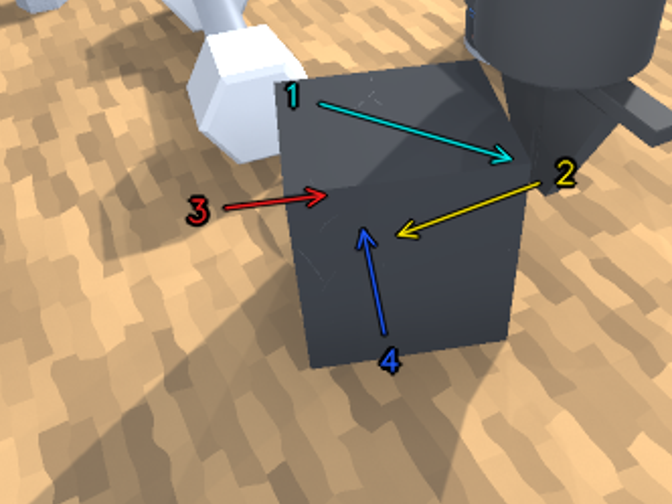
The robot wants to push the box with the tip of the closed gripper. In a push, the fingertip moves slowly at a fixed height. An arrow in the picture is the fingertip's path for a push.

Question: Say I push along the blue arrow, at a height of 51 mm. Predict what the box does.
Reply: It slides, and turns clockwise by about 30° (seen from above).

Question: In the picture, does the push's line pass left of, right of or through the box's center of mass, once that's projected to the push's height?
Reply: Left of it

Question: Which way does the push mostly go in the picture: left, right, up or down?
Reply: up

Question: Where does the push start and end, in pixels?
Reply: From (384, 333) to (363, 230)
